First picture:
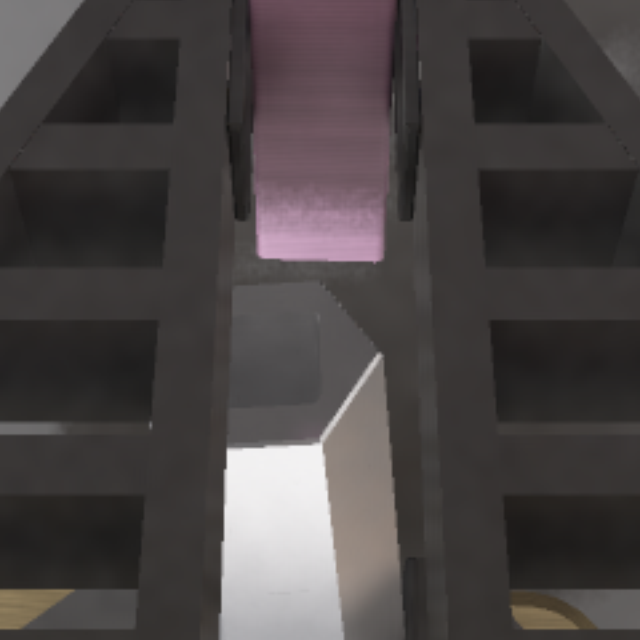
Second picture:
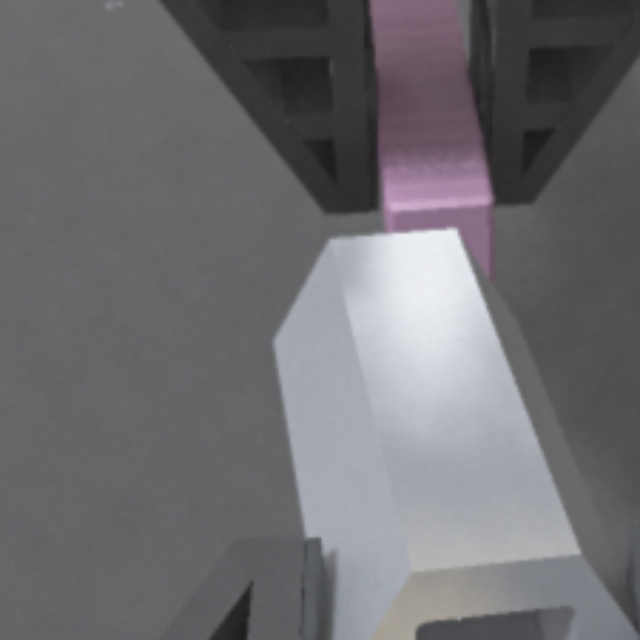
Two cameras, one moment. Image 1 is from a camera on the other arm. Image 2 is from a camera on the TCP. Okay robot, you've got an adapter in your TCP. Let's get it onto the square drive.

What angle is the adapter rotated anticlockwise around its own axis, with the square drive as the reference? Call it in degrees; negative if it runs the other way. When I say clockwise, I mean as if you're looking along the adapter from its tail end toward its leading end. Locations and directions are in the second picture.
-2

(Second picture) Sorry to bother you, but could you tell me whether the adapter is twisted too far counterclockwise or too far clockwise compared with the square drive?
Clockwise

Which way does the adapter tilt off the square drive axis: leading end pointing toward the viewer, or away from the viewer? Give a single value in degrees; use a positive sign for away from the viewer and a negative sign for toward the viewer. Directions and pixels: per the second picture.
7

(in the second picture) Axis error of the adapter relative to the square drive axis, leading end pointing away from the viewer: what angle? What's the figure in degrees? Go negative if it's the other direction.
7

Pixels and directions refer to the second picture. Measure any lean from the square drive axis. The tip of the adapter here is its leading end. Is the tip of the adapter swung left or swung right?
It's swung left.

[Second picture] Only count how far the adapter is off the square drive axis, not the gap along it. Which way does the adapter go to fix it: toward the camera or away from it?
Away from the camera, 3 mm.

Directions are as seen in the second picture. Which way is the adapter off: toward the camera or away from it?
Toward the camera, 3 mm.
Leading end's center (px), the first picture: [260, 359]
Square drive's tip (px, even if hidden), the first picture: [322, 215]
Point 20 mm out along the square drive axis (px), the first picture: [321, 368]
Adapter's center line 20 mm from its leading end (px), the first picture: [281, 517]
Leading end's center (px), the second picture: [396, 329]
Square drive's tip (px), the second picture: [442, 248]
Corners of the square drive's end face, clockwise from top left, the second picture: [393, 211], [487, 204], [490, 283], [398, 290]
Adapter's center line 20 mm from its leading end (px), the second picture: [433, 460]
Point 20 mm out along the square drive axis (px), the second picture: [462, 386]
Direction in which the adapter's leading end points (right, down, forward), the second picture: [-0.18, -0.57, 0.80]
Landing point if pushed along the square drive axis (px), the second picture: [385, 227]
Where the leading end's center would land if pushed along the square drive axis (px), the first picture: [256, 240]

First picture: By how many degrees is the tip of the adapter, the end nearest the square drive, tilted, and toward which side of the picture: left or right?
4° to the left

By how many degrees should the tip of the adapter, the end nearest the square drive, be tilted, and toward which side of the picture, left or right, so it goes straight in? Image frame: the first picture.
4° to the right
